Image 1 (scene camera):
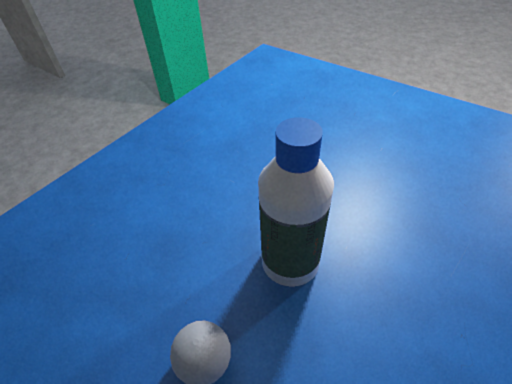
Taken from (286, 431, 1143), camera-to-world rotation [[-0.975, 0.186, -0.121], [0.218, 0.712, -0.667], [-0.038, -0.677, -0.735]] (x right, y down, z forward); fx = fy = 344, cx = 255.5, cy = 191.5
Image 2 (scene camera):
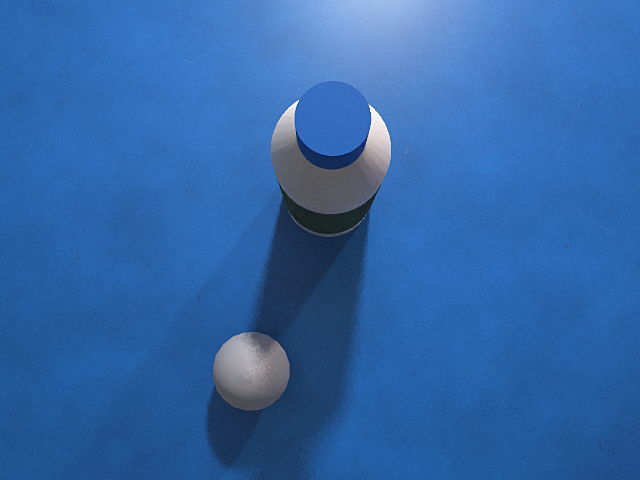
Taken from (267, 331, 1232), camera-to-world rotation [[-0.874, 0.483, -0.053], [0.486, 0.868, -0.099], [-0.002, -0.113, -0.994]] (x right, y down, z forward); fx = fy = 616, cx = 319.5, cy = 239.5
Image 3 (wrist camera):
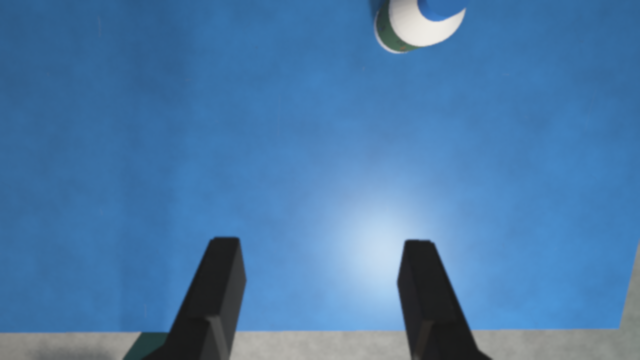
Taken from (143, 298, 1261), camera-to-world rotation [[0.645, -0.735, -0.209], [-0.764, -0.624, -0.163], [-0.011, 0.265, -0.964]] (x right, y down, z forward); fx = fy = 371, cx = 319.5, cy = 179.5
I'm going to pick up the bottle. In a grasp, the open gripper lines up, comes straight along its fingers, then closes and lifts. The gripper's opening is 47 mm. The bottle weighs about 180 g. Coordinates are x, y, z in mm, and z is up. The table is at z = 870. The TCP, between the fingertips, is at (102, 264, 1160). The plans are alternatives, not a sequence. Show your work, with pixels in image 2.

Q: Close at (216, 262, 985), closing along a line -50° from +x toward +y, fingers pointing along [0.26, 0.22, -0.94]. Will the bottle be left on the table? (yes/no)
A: Open fingertips: (293, 83) and (398, 123)
Their height above the table: 115 mm
Way in: clear.
The fingers overlap it by 12 mm from their tips.
They meet a corner or a slope.
That's too steep for friction to hold.
Answer: yes

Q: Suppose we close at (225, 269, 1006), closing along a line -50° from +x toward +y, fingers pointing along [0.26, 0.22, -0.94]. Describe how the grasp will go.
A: Open fingertips: (280, 89) and (396, 133)
Their height above the table: 136 mm
Way in: clear.
The fingers overlap it by 11 mm from their tips.
Width at the pads: 27 mm
Once gripped, the pads press on it head-on.
Weight: about 180 g
Center of mass: (329, 170)
The pads can hold that.
Answer: It's held firmly, and lifts cleanly.
